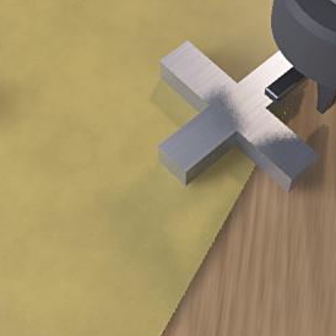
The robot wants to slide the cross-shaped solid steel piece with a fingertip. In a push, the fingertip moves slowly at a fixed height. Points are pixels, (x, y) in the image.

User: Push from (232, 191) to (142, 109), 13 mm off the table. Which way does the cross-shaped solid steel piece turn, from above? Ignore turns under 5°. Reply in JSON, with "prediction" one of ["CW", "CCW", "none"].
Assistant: {"prediction": "CW"}
